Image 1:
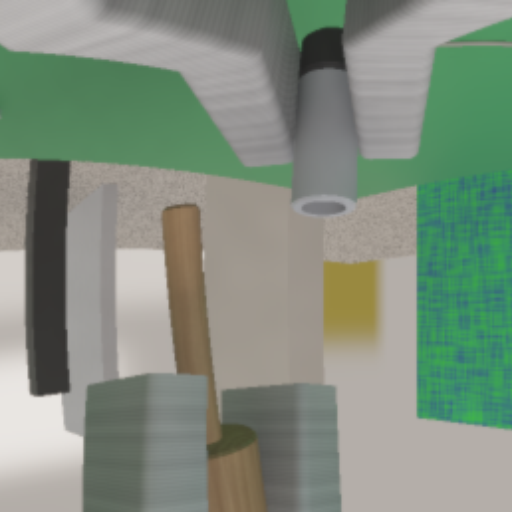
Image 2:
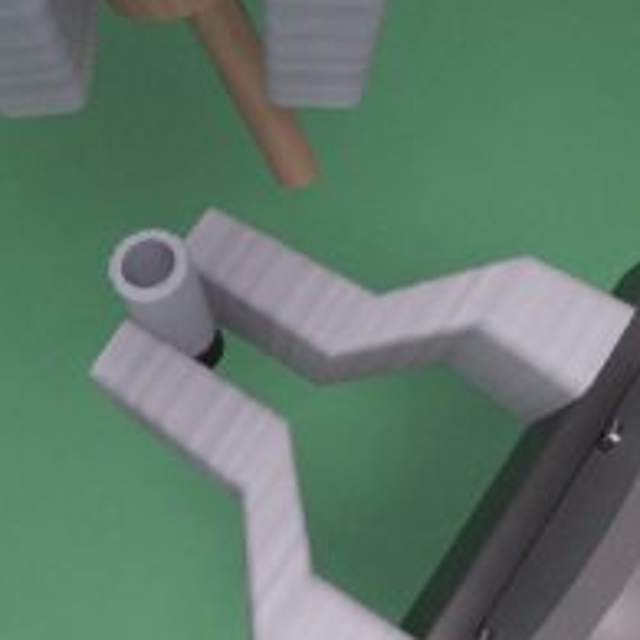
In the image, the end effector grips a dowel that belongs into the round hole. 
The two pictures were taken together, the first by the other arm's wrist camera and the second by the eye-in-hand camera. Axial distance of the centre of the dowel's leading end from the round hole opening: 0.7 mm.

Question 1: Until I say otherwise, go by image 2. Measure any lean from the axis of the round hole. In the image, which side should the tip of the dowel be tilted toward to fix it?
Left

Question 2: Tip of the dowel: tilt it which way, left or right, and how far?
10° to the left

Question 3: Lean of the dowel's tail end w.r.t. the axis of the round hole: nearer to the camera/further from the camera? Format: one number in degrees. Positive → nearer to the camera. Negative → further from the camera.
-10

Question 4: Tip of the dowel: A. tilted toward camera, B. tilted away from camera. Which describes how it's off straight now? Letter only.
A

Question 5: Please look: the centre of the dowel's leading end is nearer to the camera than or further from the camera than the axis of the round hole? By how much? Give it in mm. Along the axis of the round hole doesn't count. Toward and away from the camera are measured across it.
6.2 mm further

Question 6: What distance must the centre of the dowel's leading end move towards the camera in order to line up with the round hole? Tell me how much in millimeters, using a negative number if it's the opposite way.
+6.2

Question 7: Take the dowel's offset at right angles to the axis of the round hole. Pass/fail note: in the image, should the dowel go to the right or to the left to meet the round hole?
To the left
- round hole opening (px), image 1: [323, 208]
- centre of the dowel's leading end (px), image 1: [180, 205]
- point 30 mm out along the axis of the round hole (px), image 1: [321, 393]
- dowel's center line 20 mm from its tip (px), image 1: [190, 333]
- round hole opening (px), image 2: [148, 263]
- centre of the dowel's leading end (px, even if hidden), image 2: [298, 173]
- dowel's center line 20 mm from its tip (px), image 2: [248, 74]
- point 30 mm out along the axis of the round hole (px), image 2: [84, 142]
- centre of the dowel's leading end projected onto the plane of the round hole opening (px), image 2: [298, 176]
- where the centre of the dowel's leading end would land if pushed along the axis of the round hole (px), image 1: [180, 201]

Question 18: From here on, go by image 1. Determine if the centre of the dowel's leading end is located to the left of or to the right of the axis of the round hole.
left

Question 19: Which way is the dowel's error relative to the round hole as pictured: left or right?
Left
